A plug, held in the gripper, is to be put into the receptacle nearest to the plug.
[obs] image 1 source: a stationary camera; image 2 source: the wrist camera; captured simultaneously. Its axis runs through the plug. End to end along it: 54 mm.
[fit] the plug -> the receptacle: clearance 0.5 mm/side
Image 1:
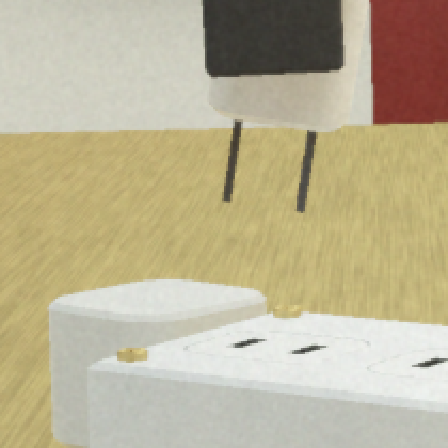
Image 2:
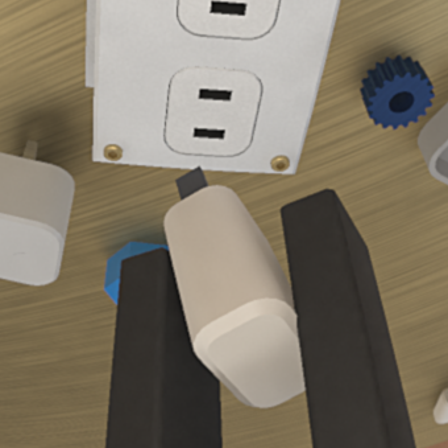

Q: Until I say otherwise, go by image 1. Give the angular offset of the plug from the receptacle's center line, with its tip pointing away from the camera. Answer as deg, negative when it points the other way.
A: 16
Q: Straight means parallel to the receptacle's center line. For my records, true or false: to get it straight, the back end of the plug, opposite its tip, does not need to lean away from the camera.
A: False
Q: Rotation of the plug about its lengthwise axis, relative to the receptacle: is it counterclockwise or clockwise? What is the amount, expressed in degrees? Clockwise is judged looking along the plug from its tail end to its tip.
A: counterclockwise, 34 deg
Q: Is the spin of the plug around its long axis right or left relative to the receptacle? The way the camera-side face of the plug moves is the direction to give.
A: right
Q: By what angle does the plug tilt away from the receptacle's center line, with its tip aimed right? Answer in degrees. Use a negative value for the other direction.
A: -10
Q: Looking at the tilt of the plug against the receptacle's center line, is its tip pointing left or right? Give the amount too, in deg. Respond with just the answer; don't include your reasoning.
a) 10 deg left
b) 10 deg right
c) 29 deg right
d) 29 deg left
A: a
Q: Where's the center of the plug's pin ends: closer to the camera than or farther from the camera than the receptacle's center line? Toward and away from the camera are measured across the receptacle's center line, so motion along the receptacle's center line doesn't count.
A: farther
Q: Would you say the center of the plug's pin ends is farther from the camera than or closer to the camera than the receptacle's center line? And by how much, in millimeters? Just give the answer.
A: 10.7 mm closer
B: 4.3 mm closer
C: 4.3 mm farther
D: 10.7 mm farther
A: C
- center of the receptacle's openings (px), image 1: (277, 346)
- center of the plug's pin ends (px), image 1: (263, 200)
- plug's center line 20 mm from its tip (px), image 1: (280, 93)
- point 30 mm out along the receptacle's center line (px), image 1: (272, 171)
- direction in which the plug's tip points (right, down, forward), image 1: [-0.14, 0.93, 0.33]
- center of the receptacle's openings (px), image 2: (212, 114)
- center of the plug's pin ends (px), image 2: (202, 194)
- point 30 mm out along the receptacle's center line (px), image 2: (217, 201)
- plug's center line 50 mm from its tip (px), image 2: (259, 345)
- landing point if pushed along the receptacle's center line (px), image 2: (200, 125)
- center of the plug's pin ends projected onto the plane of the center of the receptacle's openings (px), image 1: (267, 341)
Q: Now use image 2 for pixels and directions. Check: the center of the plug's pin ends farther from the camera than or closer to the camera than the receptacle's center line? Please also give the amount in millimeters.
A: farther, 3.4 mm
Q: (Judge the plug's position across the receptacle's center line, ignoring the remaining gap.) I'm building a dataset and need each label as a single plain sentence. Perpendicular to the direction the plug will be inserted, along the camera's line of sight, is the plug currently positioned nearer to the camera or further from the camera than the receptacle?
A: It is positioned further from the camera.
